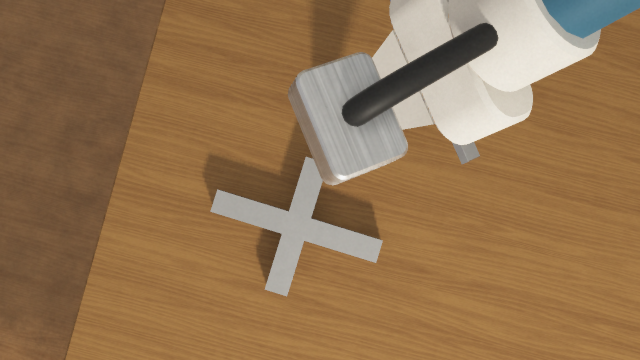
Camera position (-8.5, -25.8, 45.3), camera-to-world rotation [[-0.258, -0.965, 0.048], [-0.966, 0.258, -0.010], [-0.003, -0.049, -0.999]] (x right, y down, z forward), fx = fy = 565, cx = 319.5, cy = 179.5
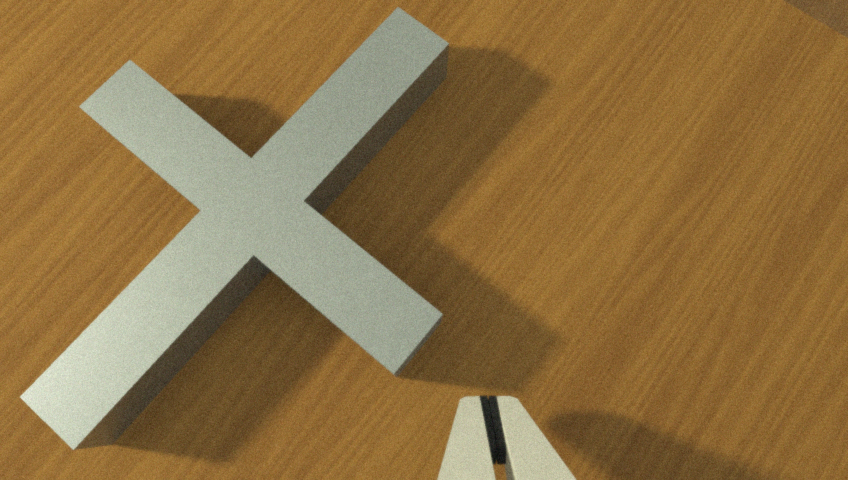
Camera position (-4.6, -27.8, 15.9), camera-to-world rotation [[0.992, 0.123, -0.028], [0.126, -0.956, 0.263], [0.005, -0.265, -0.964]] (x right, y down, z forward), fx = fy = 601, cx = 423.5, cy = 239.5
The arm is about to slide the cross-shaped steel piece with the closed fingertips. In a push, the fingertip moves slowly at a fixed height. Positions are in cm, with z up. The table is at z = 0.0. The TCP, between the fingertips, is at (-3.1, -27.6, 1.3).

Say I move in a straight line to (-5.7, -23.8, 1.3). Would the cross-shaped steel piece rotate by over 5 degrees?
Yes

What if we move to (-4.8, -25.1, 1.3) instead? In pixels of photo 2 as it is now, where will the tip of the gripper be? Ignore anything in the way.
(428, 292)

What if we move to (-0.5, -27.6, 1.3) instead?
(599, 417)

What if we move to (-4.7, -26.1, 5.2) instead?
(428, 304)
